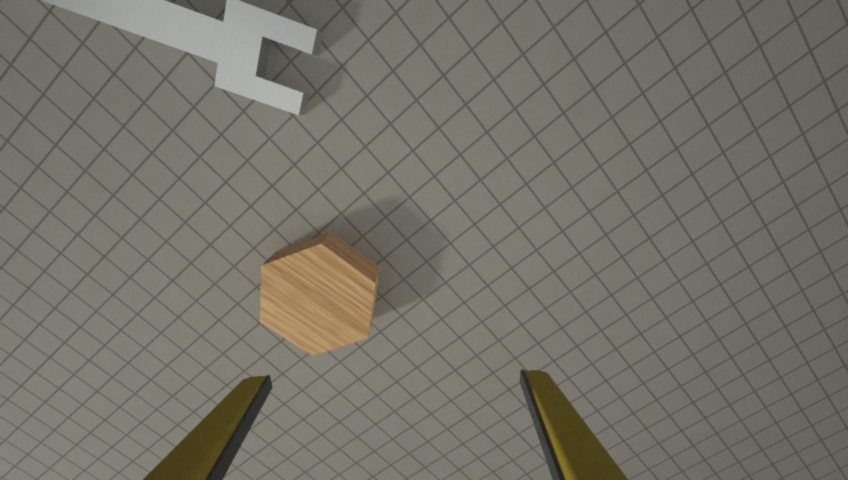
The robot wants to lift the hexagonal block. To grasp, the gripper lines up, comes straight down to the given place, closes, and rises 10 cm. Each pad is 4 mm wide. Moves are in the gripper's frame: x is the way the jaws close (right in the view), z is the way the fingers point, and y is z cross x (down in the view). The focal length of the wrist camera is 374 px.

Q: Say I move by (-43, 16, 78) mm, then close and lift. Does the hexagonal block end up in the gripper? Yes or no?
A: Yes
